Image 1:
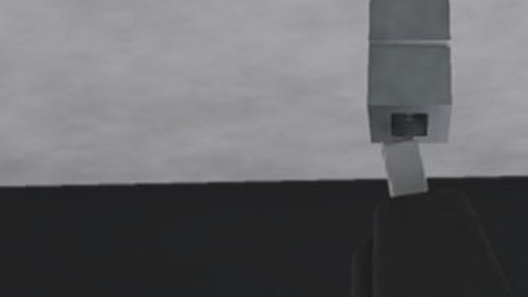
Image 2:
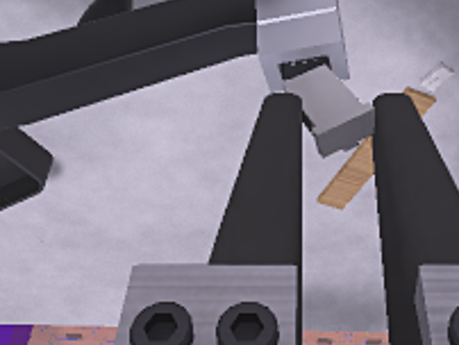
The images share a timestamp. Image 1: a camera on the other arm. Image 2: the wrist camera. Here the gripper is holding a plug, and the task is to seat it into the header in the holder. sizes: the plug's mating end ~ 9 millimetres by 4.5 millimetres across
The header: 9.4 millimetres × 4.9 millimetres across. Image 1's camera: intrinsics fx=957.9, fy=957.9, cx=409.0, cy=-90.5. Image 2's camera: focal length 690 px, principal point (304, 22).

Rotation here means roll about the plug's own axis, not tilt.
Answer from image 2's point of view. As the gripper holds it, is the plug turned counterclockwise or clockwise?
counterclockwise
